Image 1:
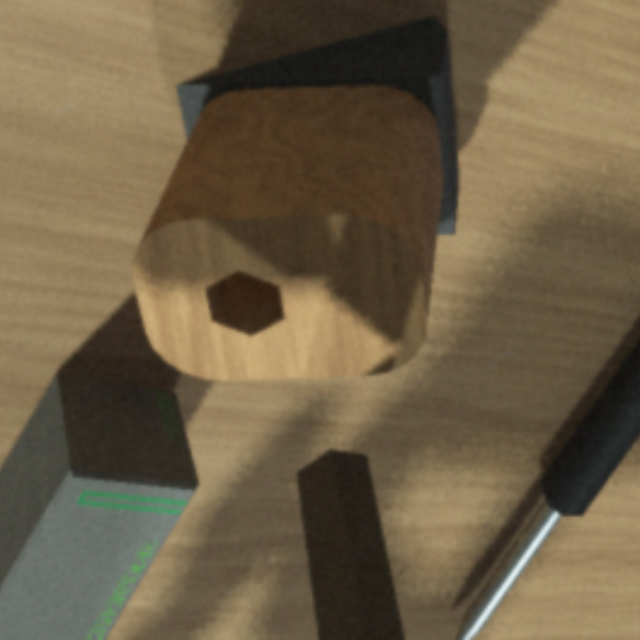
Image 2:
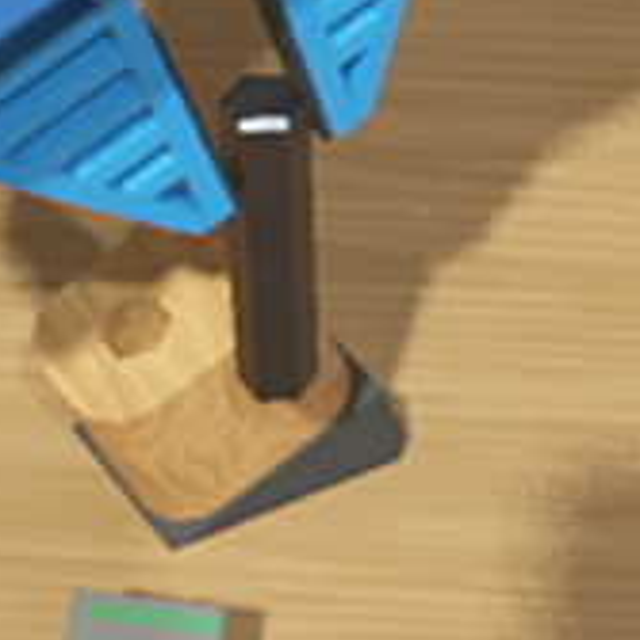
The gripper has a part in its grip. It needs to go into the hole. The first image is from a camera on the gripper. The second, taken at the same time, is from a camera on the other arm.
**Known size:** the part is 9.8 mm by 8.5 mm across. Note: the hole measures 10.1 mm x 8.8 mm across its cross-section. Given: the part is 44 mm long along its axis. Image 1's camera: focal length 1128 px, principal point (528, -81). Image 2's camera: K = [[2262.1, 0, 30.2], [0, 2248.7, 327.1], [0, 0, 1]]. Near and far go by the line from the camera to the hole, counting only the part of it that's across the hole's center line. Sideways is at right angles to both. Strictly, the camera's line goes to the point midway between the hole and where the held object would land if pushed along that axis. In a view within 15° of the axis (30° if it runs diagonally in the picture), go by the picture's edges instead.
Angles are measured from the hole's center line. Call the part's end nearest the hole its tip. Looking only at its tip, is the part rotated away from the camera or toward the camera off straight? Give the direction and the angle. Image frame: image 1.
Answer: Away from the camera, 5°
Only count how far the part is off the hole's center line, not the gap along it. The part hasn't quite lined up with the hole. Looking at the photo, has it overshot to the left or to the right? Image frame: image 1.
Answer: It has overshot to the right.
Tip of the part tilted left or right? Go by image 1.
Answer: Left
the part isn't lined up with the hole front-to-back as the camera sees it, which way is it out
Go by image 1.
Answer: back, away from the camera
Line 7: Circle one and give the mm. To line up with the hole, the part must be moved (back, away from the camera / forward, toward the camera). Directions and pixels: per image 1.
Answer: Forward, toward the camera, 19.4 mm
